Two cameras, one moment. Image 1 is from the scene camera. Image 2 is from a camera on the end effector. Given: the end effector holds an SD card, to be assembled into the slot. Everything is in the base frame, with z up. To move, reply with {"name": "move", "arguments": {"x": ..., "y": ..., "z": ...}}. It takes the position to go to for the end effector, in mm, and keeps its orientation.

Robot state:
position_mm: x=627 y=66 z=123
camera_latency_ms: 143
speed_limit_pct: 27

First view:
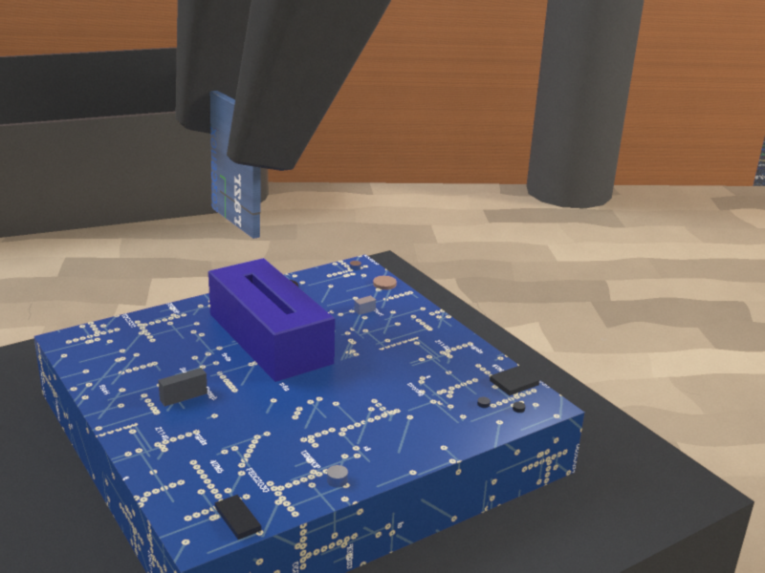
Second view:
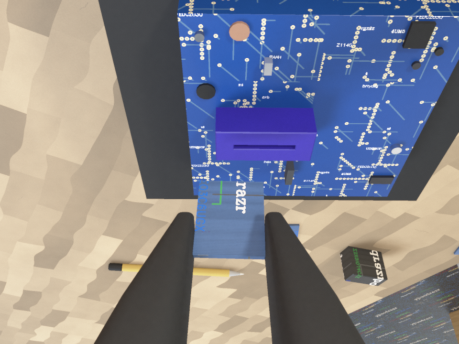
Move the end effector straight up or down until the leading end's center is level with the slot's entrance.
{"name": "move", "arguments": {"x": 627, "y": 66, "z": 108}}
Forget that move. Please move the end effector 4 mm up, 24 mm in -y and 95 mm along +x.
{"name": "move", "arguments": {"x": 722, "y": 42, "z": 127}}
